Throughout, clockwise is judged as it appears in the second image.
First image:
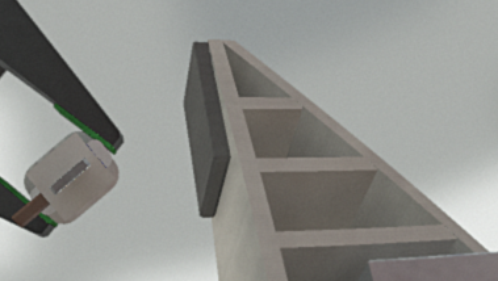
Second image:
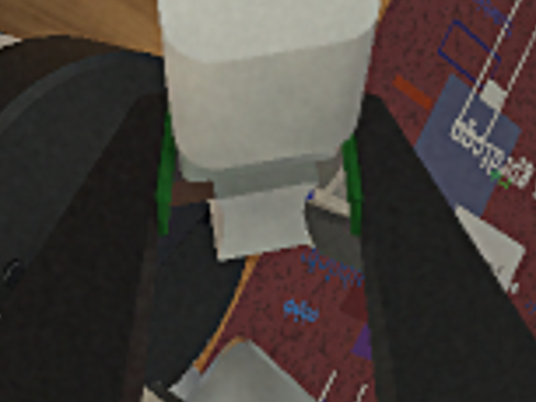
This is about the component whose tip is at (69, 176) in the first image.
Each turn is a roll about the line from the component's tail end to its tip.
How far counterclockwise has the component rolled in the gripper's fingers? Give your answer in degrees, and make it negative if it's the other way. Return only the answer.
11
